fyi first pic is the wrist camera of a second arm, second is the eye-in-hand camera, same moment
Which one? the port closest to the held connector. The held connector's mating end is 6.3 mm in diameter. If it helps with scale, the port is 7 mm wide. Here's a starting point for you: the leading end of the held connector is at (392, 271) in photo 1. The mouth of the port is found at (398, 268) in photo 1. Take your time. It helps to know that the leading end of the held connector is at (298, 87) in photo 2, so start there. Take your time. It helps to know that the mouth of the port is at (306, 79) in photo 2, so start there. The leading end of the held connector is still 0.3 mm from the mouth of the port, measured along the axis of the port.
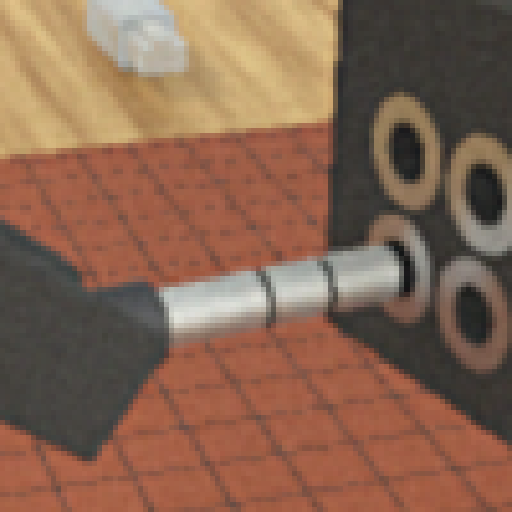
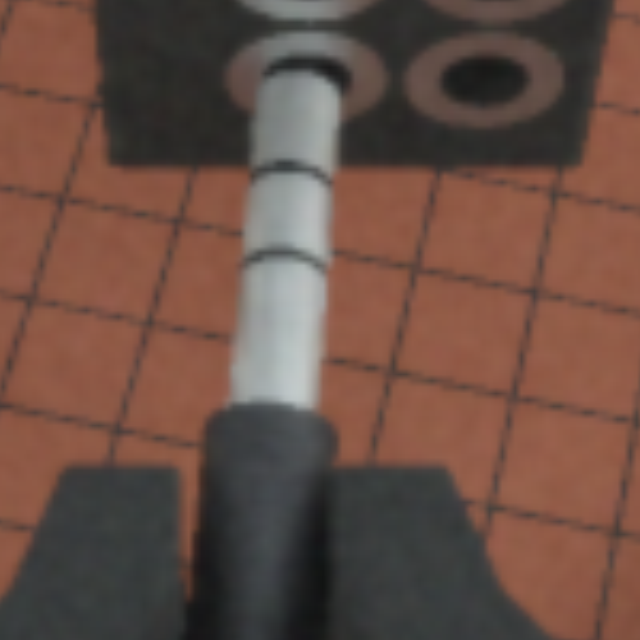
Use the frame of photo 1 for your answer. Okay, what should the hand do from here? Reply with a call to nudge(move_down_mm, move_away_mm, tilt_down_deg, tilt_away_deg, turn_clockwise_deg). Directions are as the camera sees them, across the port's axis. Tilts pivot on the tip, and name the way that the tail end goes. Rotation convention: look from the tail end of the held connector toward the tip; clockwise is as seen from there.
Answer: nudge(-0.1, -0.8, 2, -4, 0)
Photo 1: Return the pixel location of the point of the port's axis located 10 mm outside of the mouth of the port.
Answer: (323, 287)
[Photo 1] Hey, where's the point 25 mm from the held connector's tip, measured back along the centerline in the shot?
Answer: (193, 313)
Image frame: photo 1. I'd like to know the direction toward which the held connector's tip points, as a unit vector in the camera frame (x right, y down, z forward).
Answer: [0.91, -0.23, 0.35]
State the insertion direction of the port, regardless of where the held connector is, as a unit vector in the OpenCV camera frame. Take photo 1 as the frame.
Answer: [0.87, -0.26, 0.41]
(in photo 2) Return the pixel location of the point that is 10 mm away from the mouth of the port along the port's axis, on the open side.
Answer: (308, 188)
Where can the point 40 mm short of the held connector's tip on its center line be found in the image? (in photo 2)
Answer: (260, 562)
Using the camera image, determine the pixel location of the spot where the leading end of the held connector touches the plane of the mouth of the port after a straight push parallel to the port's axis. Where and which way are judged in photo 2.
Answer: (298, 83)
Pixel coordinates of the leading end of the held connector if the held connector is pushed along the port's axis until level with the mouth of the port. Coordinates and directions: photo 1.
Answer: (394, 270)
